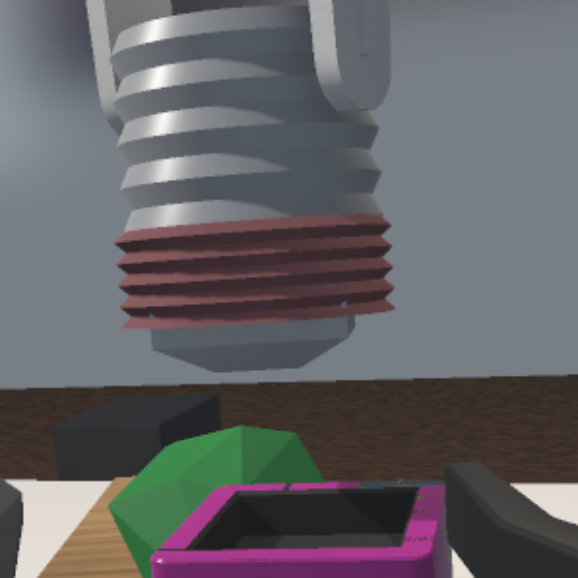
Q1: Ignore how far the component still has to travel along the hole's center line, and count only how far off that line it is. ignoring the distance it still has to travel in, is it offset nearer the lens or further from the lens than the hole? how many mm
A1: further from the lens, 10.6 mm
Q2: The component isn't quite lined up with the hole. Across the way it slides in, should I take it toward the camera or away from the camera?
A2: toward
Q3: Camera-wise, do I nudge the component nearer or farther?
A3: nearer
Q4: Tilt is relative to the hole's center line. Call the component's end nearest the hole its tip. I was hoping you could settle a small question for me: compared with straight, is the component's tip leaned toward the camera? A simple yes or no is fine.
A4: Yes
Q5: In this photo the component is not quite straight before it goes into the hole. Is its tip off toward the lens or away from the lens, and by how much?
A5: Toward the lens, 4°
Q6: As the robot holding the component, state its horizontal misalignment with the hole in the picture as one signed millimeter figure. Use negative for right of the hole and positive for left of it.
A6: +5.8 mm
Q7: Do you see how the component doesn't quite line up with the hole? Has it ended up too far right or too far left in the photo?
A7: It's ended up too far left.
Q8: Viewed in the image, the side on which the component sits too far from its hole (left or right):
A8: Left
